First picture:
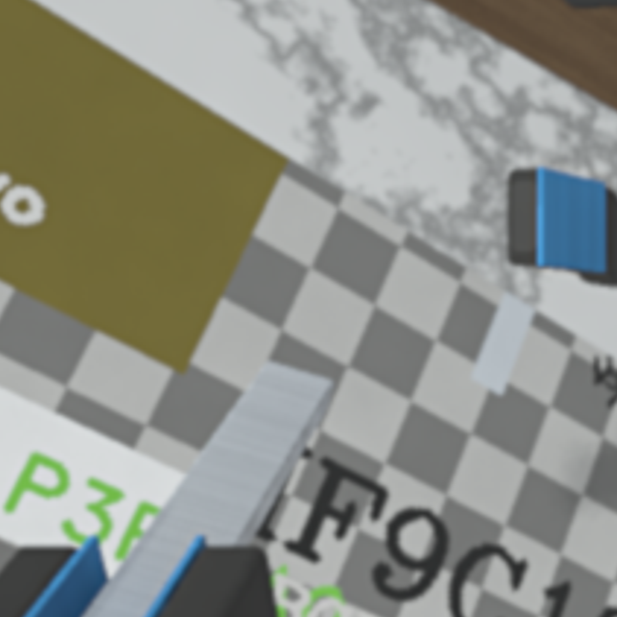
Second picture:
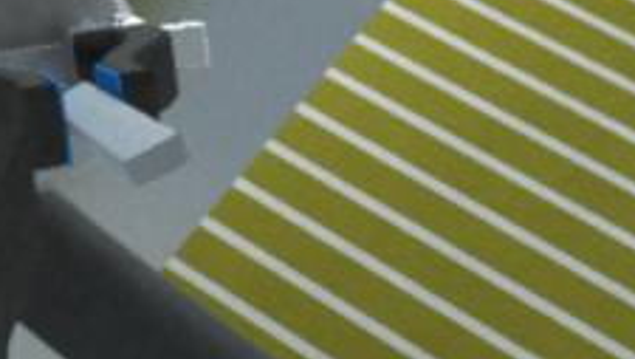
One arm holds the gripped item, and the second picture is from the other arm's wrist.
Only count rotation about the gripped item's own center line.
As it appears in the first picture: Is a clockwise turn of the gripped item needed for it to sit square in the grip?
no
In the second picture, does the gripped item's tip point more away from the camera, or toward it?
toward
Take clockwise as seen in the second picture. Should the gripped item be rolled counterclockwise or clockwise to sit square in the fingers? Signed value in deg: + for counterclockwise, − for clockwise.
-19
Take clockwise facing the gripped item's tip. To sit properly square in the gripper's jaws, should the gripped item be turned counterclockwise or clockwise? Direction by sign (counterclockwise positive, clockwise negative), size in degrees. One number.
-19
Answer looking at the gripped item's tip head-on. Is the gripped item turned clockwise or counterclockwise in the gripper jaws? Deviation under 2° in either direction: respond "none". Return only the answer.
counterclockwise
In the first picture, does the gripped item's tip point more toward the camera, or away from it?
away
